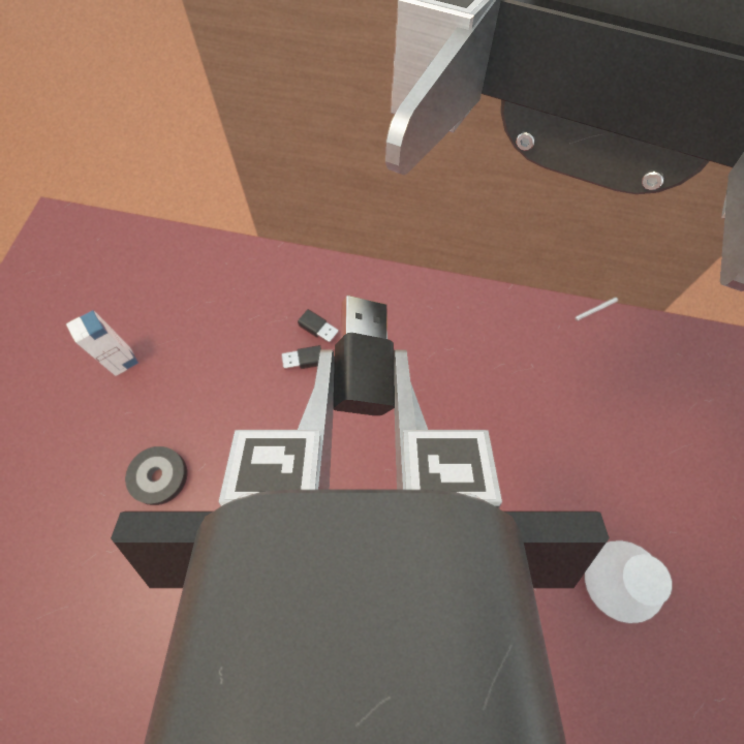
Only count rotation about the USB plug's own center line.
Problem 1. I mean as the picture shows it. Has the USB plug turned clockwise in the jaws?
Yes
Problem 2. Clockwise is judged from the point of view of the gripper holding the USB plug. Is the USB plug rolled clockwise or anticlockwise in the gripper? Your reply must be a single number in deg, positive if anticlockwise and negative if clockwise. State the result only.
-25
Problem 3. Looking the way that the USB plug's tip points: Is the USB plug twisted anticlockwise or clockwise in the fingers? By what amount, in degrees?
Clockwise, 25 degrees
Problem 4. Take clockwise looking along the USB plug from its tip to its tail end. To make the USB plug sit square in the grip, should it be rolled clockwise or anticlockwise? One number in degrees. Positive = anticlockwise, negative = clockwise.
-25
